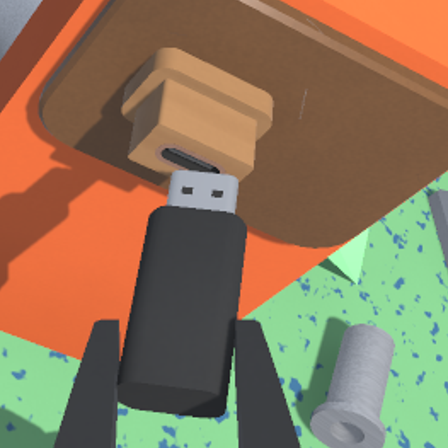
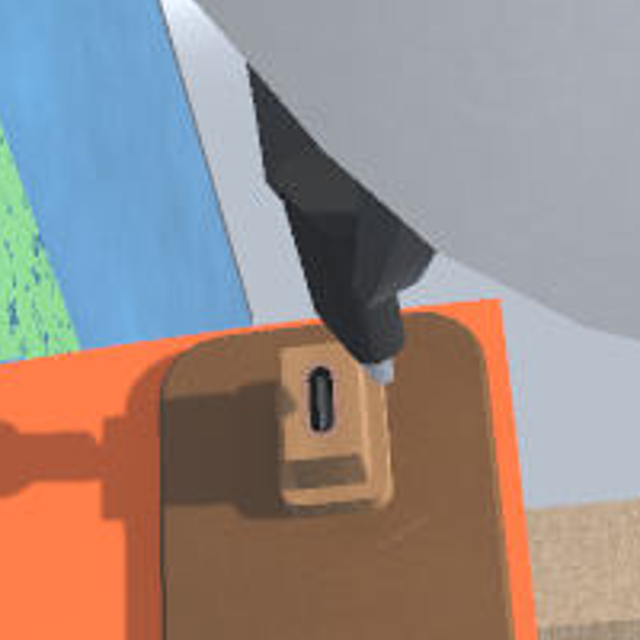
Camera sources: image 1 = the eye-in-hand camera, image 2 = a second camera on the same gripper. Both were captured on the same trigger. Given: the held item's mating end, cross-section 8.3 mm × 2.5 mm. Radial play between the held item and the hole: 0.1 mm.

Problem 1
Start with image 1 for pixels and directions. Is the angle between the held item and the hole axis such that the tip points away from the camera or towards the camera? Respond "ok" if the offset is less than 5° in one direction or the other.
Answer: ok
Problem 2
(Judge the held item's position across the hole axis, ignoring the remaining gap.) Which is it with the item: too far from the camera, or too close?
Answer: Too close to the camera, 6 mm.
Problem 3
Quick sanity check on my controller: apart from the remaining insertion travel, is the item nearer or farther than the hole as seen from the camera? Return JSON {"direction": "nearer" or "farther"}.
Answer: {"direction": "nearer"}
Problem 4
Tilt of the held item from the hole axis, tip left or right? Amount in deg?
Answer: Right, 1.9°
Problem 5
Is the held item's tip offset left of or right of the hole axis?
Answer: Right
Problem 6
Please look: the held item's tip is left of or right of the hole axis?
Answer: Right
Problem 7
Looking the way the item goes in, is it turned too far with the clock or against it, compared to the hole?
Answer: Against it
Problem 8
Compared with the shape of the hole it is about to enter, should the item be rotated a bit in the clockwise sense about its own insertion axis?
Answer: Yes
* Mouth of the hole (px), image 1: [190, 162]
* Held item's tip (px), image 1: [205, 177]
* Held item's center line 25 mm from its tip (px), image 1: [177, 358]
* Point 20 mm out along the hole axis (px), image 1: [173, 294]
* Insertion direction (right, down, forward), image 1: [0.11, -0.74, 0.66]
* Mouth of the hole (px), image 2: [321, 399]
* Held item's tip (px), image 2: [368, 358]
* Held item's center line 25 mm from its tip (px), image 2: [334, 223]
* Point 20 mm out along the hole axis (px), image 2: [290, 309]
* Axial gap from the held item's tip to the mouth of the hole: 7 mm
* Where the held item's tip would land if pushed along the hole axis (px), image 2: [375, 386]
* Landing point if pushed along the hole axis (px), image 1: [210, 135]
